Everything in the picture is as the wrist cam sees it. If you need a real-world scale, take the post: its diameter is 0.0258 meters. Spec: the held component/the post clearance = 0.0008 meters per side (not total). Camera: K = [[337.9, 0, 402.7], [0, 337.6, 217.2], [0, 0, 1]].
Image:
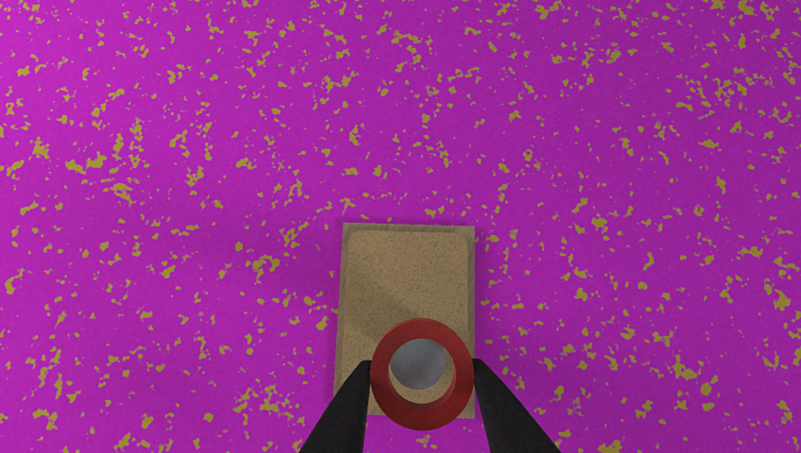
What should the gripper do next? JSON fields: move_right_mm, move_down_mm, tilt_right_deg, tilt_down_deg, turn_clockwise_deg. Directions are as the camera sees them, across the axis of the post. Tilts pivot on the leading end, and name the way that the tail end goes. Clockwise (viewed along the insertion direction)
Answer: {"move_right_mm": -1.0, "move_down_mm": -0.7, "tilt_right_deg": 0, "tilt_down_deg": 0, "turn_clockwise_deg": 0}
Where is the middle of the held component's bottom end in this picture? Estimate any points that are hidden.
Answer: [421, 368]
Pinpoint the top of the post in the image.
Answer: [417, 359]
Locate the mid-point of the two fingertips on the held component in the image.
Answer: [420, 363]
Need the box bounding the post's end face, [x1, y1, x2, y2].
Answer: [389, 330, 445, 389]
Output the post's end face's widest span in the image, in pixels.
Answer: 59 px
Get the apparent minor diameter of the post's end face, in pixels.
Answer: 56 px
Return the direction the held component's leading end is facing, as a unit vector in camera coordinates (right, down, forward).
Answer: [0.01, 0.15, 0.99]
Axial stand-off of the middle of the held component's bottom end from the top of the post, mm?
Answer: Can't tell exactly when looking along the axis: about 2 to 19 mm. A side view would settle it.
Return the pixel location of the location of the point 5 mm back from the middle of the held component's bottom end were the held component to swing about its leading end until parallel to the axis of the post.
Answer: [421, 372]
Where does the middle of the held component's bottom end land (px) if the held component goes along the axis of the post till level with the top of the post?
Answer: [420, 361]
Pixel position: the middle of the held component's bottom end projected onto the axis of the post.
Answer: [418, 367]
